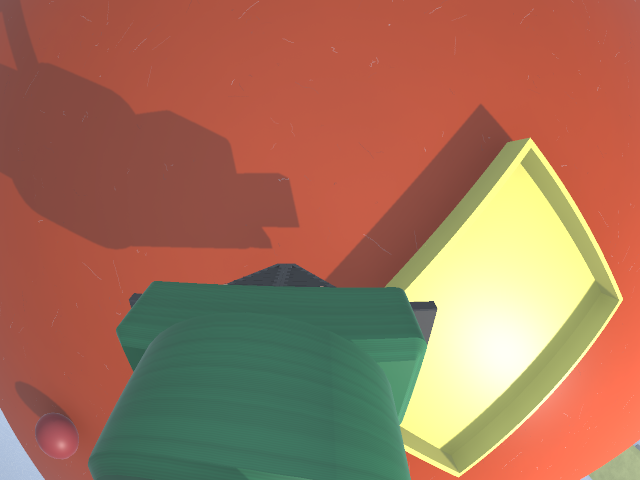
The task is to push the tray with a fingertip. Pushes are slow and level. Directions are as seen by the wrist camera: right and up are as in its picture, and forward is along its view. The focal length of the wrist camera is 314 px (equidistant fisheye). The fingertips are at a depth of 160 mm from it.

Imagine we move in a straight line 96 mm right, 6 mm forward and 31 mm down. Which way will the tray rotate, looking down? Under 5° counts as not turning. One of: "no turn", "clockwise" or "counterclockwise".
no turn
